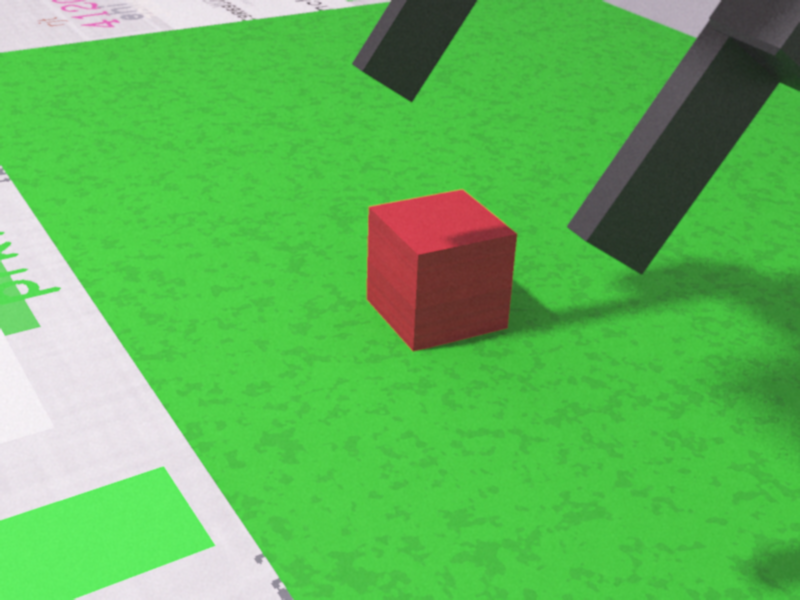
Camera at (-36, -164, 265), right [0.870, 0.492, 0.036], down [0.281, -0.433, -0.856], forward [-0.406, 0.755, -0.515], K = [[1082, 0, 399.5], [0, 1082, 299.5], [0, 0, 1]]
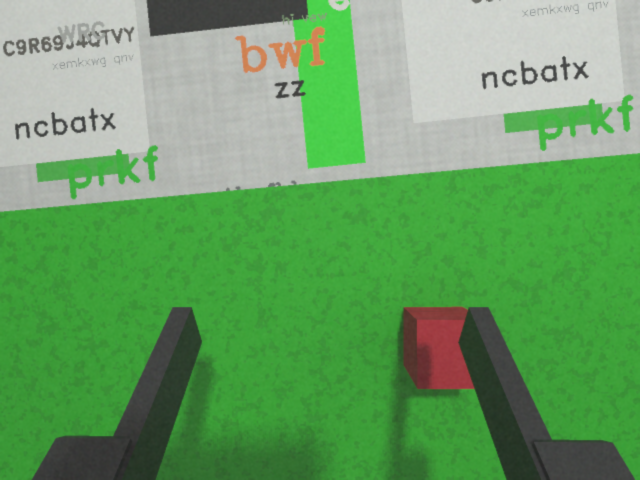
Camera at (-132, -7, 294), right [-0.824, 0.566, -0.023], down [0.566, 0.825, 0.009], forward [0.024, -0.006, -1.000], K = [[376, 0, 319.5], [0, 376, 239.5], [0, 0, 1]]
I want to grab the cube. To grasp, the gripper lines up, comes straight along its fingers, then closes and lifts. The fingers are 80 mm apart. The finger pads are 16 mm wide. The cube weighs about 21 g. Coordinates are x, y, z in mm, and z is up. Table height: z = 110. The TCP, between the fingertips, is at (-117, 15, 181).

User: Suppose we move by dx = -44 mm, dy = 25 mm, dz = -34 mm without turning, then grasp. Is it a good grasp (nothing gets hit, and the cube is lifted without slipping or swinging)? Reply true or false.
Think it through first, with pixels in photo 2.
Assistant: Open fingertips: (355, 294) and (563, 294)
Their height above the table: 36 mm
Way in: clear.
Between the pads: nothing. They close 6 mm to the side of it.
Answer: false

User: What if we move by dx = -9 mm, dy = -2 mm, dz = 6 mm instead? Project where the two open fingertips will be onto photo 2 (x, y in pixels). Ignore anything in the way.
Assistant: (212, 307) and (493, 307)

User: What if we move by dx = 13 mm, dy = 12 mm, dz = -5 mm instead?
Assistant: (191, 373) and (444, 374)
